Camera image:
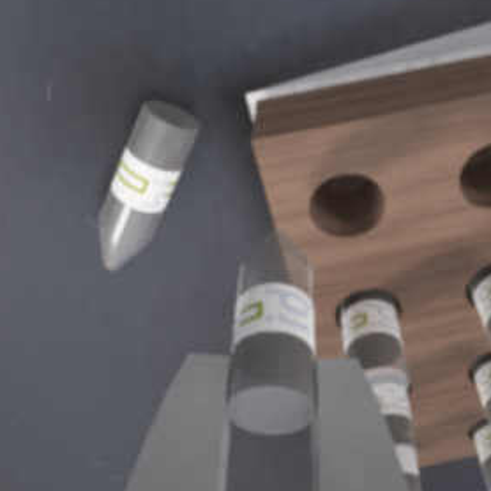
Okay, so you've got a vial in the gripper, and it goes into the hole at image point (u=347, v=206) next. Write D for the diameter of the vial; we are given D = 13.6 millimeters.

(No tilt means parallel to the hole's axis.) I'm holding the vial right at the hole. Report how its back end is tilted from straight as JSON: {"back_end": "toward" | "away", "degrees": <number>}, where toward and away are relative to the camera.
{"back_end": "away", "degrees": 2}

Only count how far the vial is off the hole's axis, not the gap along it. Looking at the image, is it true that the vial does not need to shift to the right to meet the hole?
No
